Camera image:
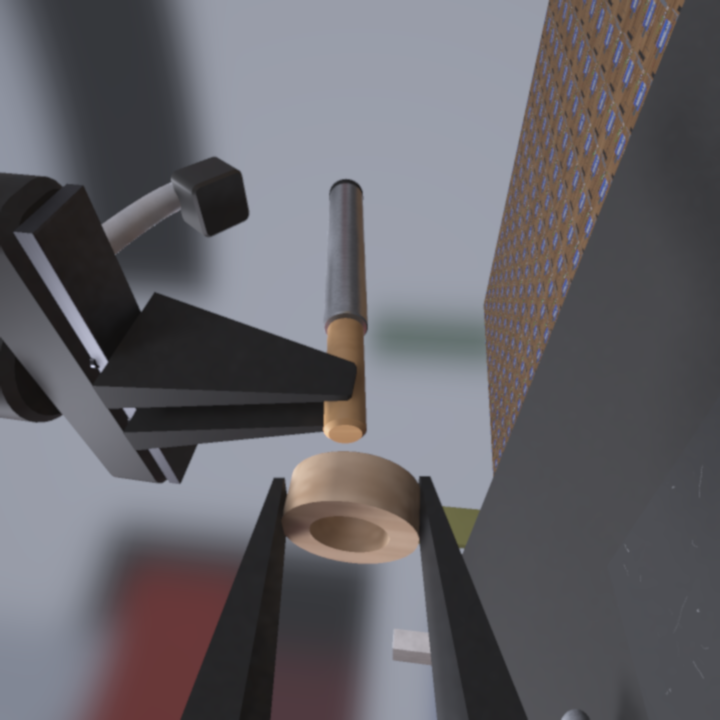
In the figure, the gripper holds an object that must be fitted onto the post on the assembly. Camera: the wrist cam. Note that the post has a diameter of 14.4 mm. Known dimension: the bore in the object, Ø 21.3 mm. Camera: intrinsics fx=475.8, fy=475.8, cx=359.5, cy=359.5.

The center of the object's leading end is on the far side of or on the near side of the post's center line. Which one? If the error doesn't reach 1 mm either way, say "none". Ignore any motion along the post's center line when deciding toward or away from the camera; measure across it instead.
Near side

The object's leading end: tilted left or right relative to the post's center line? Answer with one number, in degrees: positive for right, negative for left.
8

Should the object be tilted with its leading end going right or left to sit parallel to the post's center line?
Left

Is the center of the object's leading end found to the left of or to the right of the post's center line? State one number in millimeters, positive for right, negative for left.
3.1

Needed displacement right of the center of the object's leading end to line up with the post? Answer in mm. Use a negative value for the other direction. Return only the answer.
-3.1

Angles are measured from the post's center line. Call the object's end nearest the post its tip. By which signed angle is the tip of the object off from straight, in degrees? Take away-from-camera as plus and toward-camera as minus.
+3°

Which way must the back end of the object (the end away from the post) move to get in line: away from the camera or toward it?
Away from the camera
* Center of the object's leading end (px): (355, 487)
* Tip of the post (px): (345, 434)
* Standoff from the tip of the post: 23.0 mm
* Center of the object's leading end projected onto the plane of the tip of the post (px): (354, 419)
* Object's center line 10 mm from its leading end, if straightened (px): (356, 521)
